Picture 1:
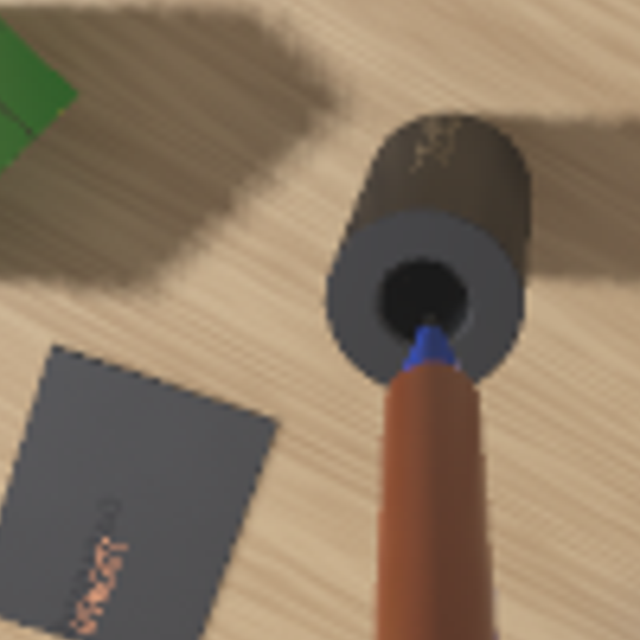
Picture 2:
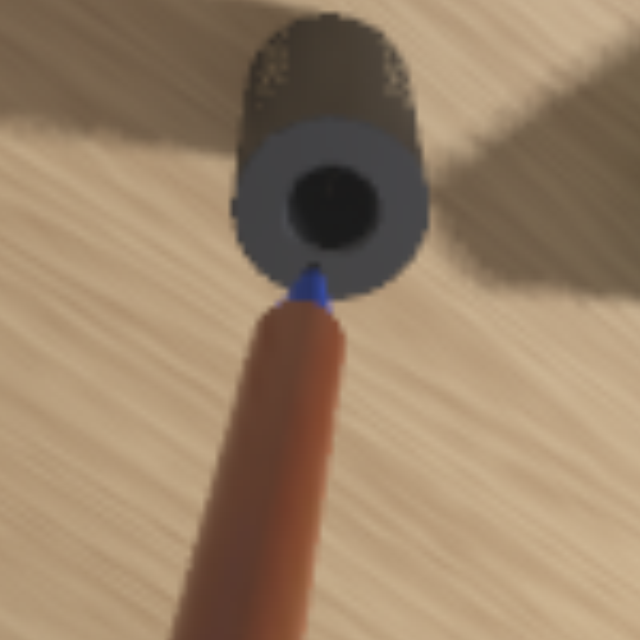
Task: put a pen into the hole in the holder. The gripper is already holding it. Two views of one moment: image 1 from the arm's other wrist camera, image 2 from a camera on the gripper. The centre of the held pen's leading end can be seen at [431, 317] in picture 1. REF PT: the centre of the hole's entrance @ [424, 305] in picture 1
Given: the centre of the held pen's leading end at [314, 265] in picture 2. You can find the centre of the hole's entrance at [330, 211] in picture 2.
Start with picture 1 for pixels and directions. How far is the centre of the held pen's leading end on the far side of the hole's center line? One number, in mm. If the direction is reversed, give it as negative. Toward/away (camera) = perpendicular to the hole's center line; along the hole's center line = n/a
-2.9
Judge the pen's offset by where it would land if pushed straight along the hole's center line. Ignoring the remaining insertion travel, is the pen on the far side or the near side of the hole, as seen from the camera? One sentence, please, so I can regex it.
It is on the near side.
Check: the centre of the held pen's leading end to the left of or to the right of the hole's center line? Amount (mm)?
1.1 mm right
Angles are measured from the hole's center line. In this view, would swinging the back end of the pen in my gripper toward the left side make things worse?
No
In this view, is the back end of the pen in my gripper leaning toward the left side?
No
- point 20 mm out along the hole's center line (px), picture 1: [410, 368]
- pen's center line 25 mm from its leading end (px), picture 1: [432, 413]
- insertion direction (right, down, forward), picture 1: [0.00, -0.33, 0.95]
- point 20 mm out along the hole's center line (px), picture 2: [332, 277]
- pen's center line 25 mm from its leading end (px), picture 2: [296, 350]
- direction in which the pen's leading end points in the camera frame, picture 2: [0.07, -0.28, 0.96]
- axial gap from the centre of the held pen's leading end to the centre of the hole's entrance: 11.1 mm
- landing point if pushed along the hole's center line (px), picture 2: [314, 229]
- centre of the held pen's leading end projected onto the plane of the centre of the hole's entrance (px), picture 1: [437, 284]
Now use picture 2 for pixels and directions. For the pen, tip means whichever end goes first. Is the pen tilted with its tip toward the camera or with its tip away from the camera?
It's tilted 3° with its tip away from the camera.
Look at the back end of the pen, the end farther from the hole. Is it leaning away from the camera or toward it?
Toward it
